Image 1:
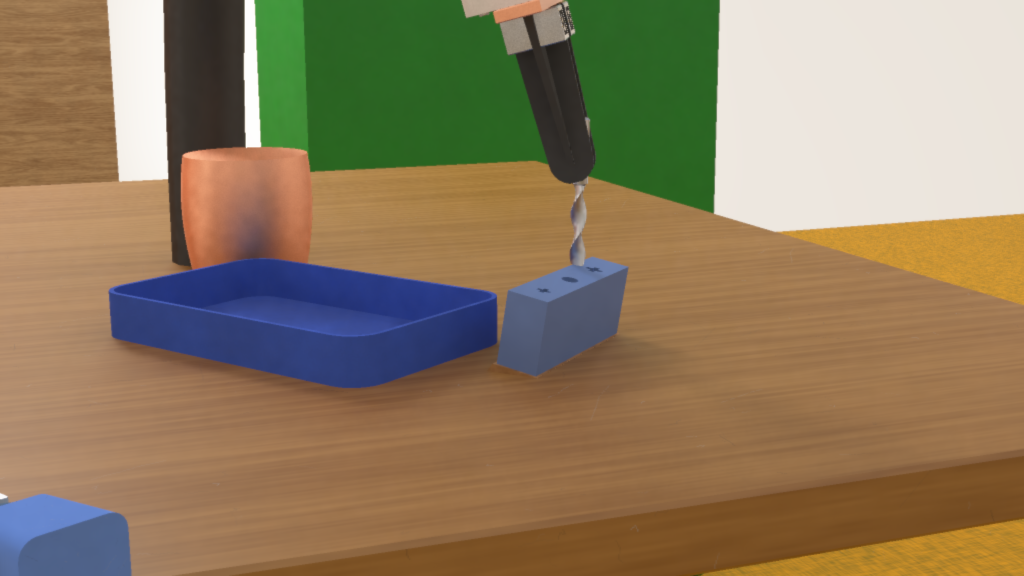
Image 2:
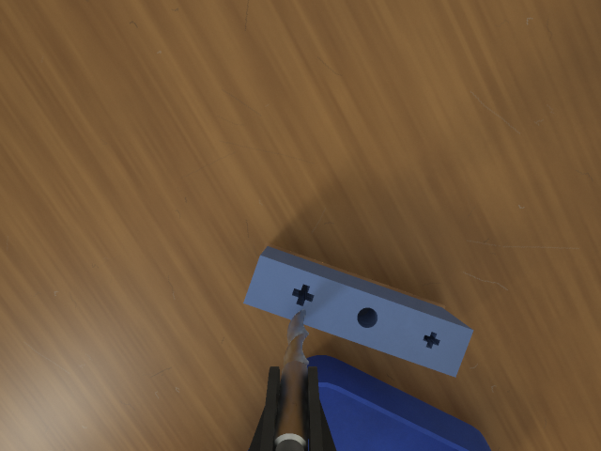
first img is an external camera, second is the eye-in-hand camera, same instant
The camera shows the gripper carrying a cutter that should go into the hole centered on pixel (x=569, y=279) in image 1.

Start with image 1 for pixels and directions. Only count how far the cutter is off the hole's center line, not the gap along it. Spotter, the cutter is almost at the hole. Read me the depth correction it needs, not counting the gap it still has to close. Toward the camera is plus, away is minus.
+28.8 mm
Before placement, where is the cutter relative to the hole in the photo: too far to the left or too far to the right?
It's too far to the right.
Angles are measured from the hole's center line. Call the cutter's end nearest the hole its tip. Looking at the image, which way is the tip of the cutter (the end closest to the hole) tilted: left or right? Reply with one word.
right
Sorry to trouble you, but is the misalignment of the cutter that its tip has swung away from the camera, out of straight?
No
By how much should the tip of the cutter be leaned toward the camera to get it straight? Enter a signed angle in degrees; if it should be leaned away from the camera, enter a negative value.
-2.0°
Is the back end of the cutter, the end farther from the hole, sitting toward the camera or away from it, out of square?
Away from it
